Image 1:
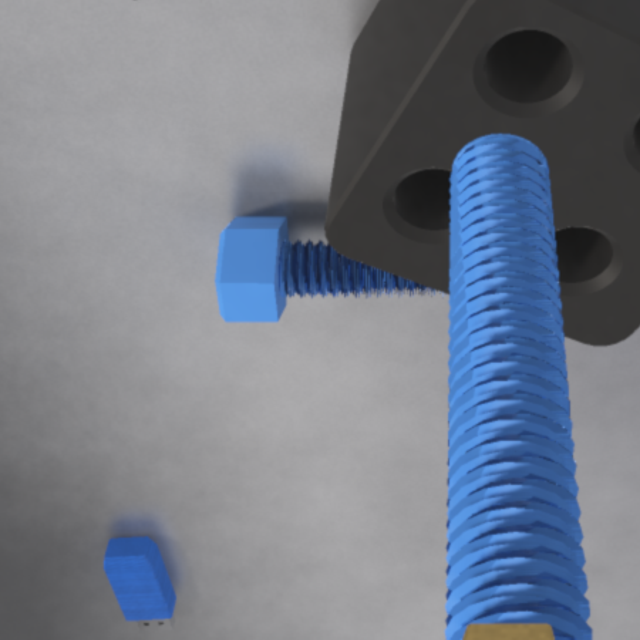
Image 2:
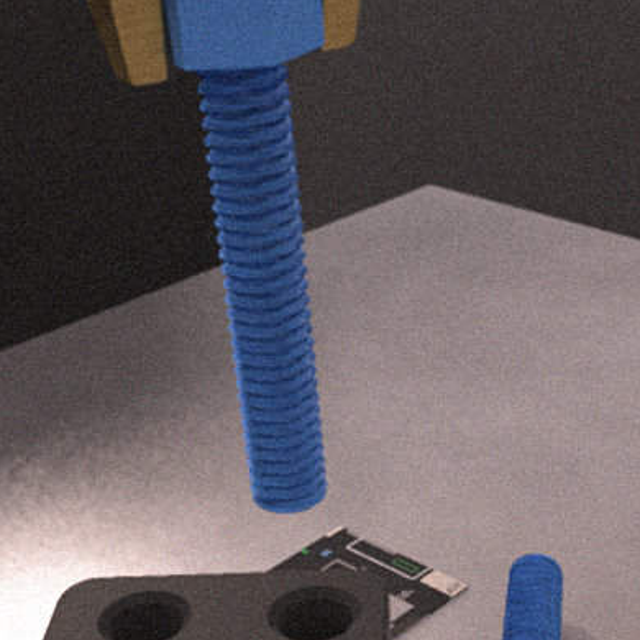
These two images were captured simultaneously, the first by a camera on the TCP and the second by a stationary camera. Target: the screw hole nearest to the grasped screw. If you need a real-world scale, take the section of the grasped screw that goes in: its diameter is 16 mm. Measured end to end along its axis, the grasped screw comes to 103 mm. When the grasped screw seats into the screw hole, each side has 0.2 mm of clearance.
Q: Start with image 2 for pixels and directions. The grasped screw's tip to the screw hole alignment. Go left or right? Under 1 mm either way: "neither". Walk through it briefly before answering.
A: Leading end at (289, 495), screw hole at (314, 613)
Gap along the axis ≈ 26.6 mm
Pushed straight in, it lands at (301, 599)
Its miss has a component of 10.9 px left
Scale that way ≈ 4.63 px/mm
Offset = 10.9 / 4.63 = 2.4 mm
Final answer: right
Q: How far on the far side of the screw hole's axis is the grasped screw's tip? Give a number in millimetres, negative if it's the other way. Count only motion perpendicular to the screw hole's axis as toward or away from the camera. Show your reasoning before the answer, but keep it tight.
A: Image 2: leading end at (289, 495), screw hole at (314, 613)
Image 1: leading end at (499, 169), screw hole at (528, 73)
Let g be the gap along the axis, d the offset away from image 2's camera, and s the offset to the right in image 2
s ≈ -2.4 mm
In image 2 it looks 24.7 mm out along the axis: 0.81 g + 0.59 d = 24.7
In image 1 it looks -6.0 mm across the axis (right is positive): -0.9 d + 0.45 s = -6.0
Solving: g = 26.5 mm, d = 5.5 mm
Final answer: +5.5
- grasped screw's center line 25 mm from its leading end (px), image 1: (504, 281)
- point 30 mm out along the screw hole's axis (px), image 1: (537, 181)
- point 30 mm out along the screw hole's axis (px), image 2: (301, 493)
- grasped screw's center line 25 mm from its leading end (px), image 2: (277, 385)
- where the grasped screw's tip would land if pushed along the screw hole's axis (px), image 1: (495, 74)
